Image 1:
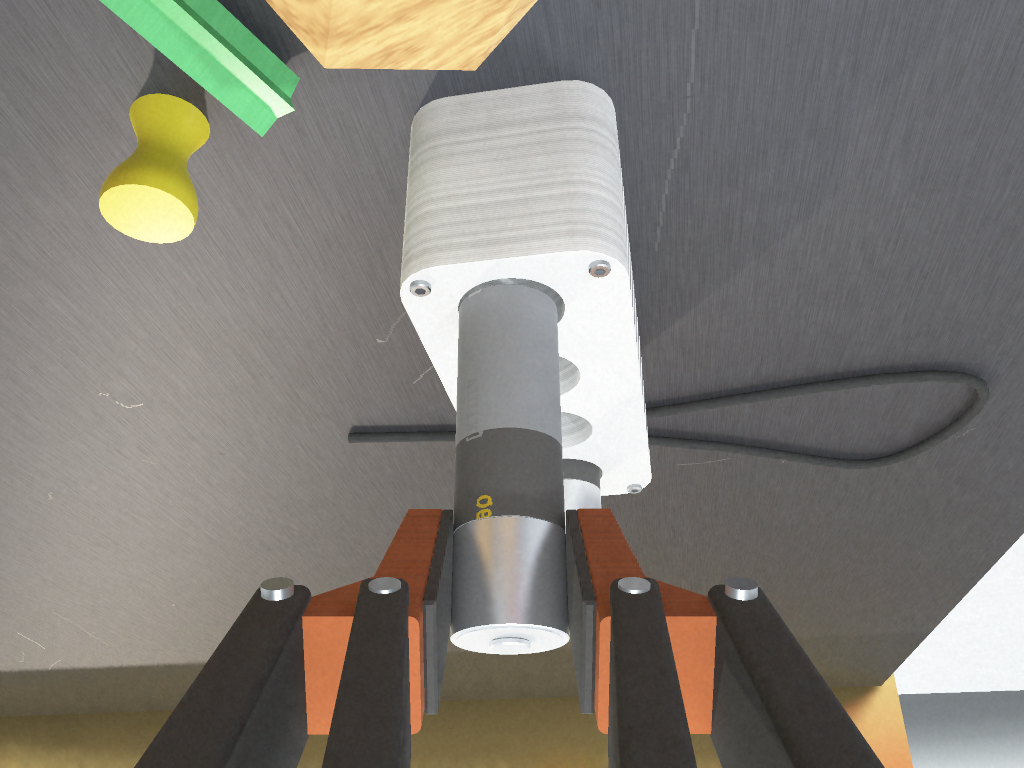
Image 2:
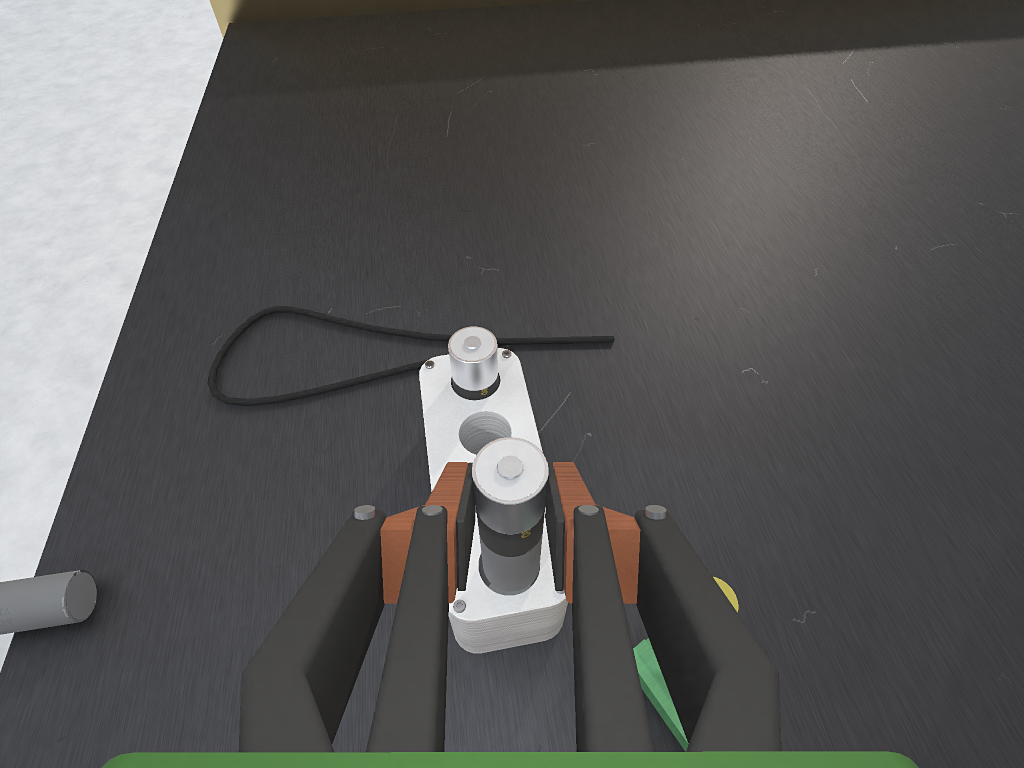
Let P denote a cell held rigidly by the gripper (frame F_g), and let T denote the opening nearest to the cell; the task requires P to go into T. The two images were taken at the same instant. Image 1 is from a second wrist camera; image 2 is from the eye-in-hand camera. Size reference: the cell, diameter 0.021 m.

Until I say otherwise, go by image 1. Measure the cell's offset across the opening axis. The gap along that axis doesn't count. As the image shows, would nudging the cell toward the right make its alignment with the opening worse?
No
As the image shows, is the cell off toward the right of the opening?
No
